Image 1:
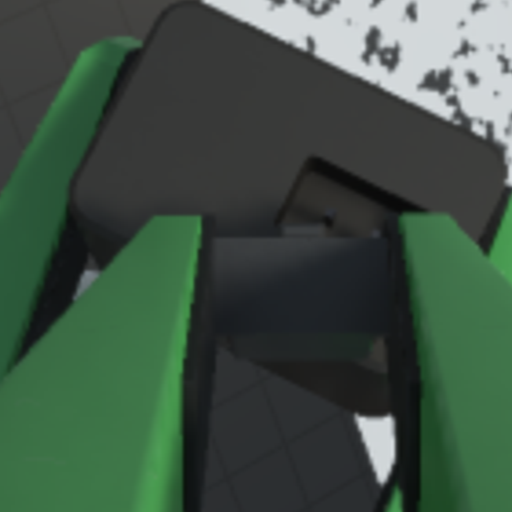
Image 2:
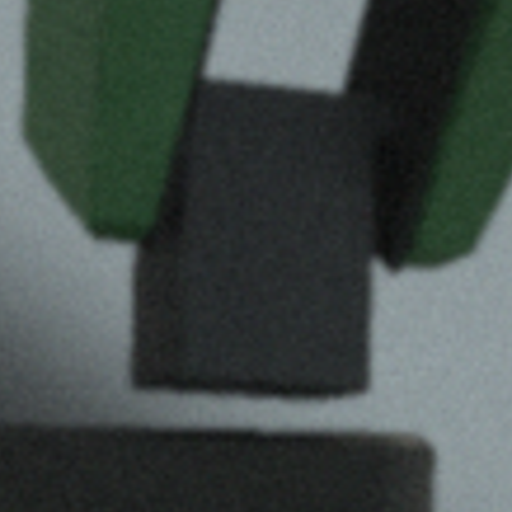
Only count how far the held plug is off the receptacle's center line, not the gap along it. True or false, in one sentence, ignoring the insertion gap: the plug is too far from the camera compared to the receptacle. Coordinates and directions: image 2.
False, it is not too far from the camera.
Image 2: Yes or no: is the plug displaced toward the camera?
Yes
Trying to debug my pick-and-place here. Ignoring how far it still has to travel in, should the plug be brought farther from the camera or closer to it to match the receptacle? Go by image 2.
Farther
